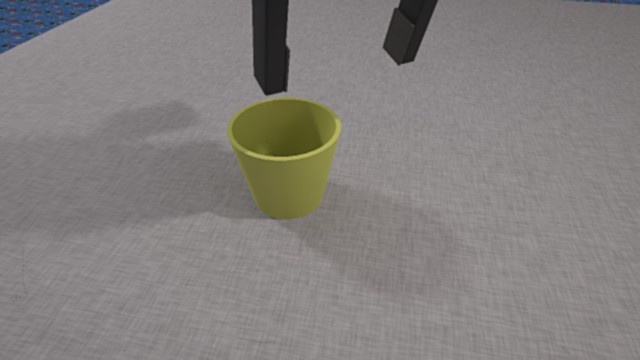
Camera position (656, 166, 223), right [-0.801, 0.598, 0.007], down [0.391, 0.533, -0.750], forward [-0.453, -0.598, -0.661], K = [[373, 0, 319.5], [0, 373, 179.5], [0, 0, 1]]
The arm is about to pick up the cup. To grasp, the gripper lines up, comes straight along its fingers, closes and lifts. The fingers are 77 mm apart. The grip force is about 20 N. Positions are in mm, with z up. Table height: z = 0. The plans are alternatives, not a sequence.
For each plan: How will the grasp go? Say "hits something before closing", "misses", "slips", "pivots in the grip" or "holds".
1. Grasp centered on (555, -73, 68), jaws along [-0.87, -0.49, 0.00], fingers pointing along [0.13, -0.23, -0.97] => slips
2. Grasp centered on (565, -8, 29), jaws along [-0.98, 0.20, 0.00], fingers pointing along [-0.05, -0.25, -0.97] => hits something before closing
